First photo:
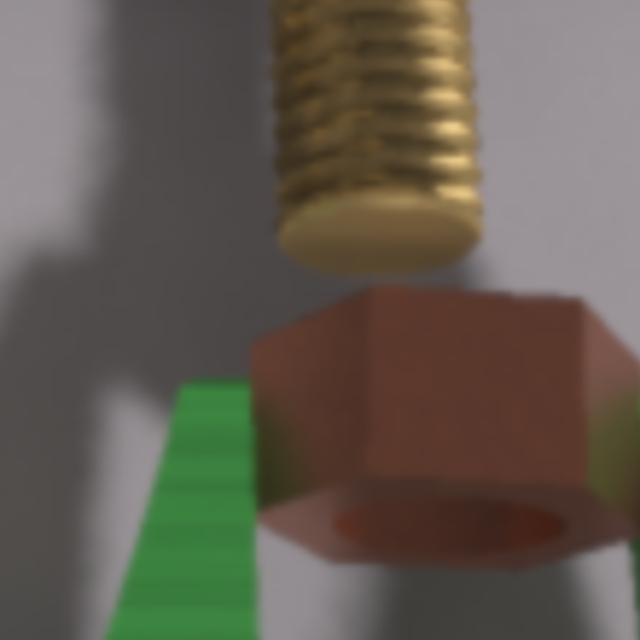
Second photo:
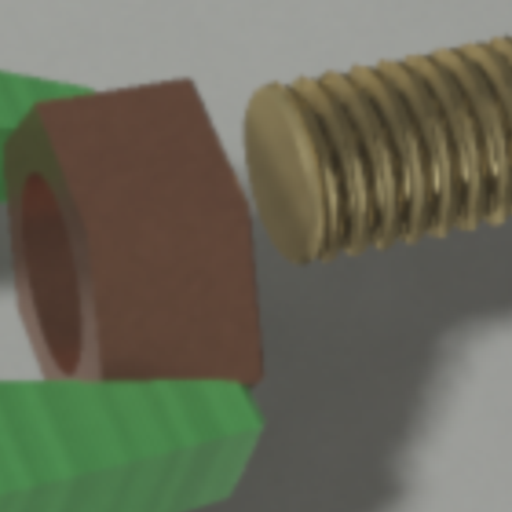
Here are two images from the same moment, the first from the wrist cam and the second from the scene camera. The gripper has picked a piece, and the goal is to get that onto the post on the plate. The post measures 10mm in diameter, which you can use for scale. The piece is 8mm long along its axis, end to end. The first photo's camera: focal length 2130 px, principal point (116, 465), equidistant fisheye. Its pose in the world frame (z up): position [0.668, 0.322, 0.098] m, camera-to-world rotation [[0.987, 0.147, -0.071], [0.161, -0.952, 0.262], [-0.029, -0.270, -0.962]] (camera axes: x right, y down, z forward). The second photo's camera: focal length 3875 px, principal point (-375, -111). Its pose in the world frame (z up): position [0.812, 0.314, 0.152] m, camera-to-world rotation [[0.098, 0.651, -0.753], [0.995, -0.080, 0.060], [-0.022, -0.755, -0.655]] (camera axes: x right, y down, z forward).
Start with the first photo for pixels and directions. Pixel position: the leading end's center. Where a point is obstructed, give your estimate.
(450, 348)

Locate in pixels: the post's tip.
(381, 243)

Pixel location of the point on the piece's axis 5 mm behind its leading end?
(449, 452)

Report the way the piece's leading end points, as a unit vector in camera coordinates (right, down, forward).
[0.05, -0.96, 0.27]

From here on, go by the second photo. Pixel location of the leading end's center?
(208, 246)

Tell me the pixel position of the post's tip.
(276, 176)

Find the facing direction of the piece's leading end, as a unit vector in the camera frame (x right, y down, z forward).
[0.98, -0.15, 0.14]

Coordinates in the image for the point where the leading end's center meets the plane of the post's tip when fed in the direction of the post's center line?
(297, 227)

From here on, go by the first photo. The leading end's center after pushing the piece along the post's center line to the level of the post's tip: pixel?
(445, 249)

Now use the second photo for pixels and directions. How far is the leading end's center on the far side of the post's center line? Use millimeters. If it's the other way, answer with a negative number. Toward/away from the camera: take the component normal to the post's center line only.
-1

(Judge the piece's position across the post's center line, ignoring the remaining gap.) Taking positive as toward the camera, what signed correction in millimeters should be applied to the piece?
-1 mm

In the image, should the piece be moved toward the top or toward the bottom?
Top

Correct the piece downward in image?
No

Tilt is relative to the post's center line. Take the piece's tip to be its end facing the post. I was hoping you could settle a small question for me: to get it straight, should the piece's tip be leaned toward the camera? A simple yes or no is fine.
No

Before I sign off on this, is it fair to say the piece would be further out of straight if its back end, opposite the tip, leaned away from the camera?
Yes

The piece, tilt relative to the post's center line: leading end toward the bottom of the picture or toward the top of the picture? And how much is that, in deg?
2° down

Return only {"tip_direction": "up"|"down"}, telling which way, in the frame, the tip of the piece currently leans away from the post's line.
{"tip_direction": "down"}
